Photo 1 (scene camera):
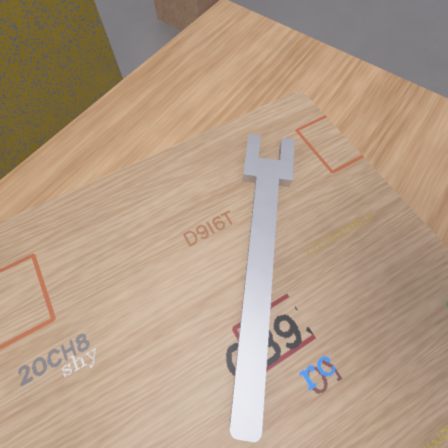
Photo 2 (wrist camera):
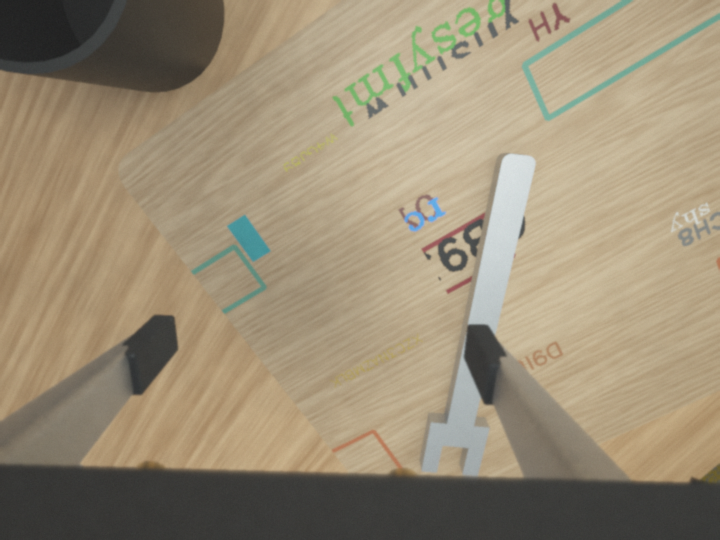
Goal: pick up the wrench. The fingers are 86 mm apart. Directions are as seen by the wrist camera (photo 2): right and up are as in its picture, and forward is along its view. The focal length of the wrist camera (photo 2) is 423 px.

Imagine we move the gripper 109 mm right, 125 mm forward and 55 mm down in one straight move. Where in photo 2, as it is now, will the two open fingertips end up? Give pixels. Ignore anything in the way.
[451, 394] and [595, 398]

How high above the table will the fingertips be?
31 mm

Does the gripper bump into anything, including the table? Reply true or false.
false

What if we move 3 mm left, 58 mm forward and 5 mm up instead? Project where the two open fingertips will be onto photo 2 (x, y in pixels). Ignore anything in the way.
[227, 302] and [424, 308]

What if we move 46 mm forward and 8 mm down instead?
[226, 336] and [436, 343]

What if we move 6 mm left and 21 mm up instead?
[157, 260] and [445, 269]

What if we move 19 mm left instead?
[114, 332] and [402, 341]

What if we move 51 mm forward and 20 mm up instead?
[229, 266] and [434, 272]

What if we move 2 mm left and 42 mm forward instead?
[217, 317] and [432, 323]

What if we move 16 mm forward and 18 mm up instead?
[198, 271] and [453, 279]
